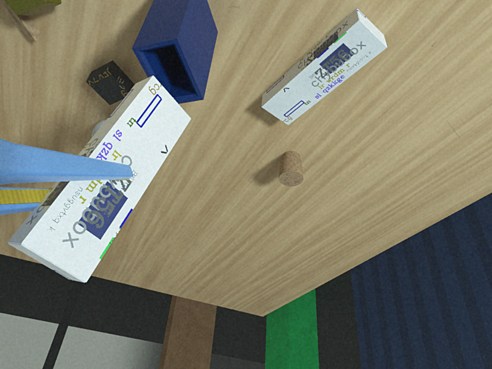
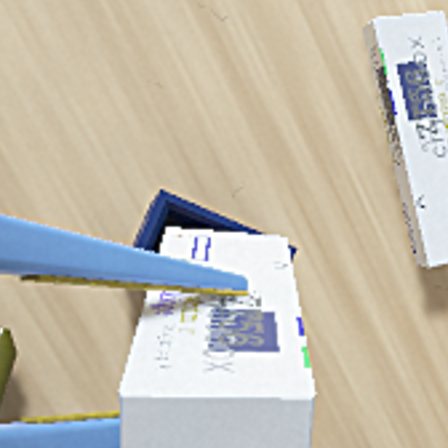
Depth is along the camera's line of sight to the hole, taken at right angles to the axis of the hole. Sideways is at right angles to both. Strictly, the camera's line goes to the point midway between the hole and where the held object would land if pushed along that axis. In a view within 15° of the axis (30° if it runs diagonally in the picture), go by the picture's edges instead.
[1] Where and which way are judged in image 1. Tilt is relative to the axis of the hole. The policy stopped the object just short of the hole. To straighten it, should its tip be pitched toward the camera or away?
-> Its tip should be pitched away from the camera.
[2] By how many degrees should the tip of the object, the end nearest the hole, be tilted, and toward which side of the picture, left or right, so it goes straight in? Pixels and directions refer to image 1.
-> 14° to the left
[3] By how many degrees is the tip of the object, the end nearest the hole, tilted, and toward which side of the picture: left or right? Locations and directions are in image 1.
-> 14° to the right
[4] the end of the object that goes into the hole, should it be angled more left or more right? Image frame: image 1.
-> left
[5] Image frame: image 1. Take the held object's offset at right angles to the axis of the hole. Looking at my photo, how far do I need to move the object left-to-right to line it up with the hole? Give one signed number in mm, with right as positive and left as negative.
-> -1.1 mm
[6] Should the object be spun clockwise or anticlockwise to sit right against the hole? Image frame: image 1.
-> clockwise
